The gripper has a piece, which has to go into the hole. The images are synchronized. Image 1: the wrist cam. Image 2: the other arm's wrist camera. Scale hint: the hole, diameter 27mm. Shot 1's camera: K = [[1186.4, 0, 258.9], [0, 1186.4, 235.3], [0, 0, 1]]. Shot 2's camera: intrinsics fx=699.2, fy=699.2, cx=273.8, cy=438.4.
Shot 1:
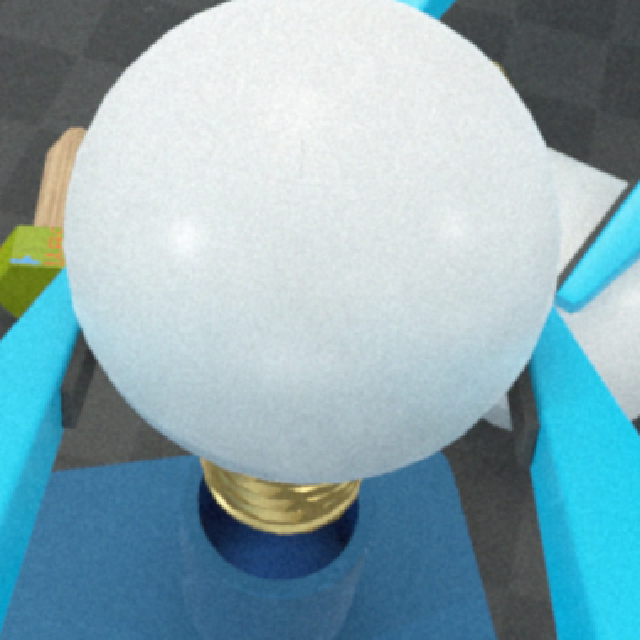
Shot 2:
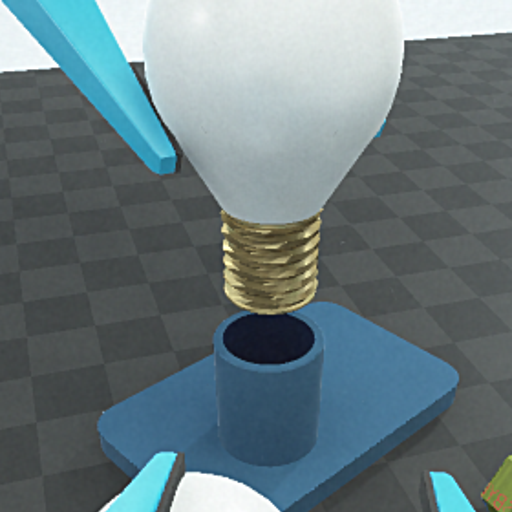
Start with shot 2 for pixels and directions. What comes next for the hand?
It's lined up and straight, so slide it straight in.
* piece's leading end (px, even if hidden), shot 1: (282, 459)
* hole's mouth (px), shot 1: (278, 501)
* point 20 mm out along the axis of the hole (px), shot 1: (285, 447)
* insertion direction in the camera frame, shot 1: [-0.04, 0.59, 0.81]
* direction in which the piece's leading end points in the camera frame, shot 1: [-0.04, 0.59, 0.81]
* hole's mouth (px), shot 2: (268, 337)
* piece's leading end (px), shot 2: (270, 291)
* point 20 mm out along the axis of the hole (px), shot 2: (269, 276)
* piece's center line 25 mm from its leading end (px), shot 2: (271, 204)
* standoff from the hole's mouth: 15.3 mm
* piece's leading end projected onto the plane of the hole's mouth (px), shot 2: (270, 337)
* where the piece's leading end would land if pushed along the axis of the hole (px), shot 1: (277, 499)
